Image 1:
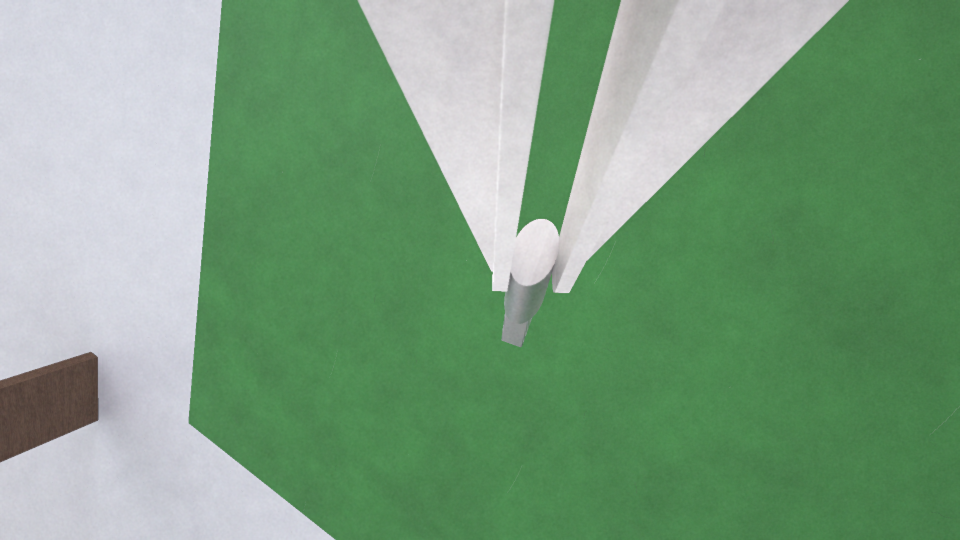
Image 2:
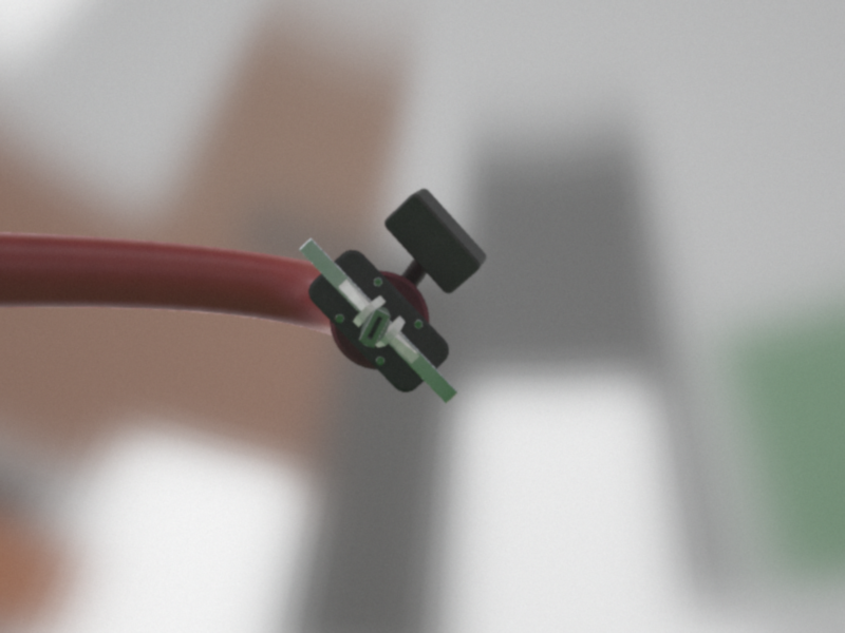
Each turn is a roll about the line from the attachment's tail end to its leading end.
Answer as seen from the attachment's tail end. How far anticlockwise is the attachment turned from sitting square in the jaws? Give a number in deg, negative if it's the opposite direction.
-19

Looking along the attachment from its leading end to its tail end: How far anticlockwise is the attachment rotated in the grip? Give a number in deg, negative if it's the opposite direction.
19

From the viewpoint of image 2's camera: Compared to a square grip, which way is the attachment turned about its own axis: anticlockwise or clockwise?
Anticlockwise

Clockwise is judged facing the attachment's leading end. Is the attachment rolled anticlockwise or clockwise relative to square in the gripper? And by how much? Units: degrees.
19° anticlockwise
